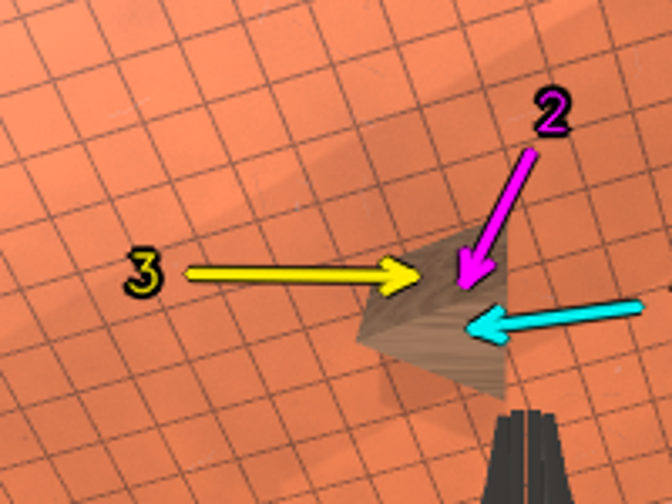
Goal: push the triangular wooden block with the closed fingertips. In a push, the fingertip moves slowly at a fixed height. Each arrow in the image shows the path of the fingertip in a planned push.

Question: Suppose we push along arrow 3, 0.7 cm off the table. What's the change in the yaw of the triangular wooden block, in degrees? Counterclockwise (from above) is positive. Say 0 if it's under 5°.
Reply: 0
